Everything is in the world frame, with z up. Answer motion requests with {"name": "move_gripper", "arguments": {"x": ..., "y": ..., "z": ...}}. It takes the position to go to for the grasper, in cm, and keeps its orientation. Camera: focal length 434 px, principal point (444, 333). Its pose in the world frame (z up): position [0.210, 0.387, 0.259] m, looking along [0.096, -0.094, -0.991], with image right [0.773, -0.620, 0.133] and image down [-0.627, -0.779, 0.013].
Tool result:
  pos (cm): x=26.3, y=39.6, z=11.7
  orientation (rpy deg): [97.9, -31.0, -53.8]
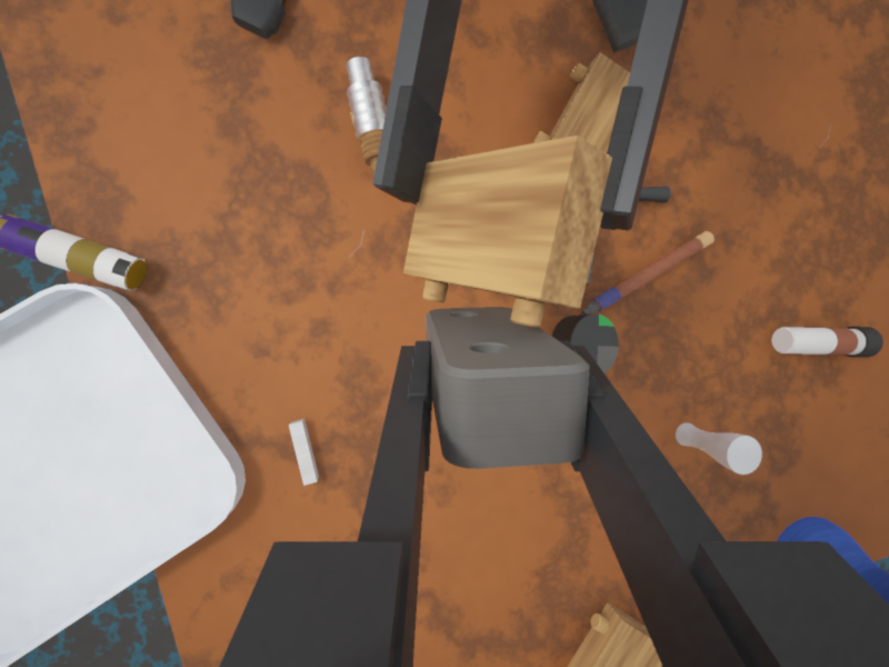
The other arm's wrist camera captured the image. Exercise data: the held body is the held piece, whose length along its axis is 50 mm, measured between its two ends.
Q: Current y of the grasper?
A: 39.6
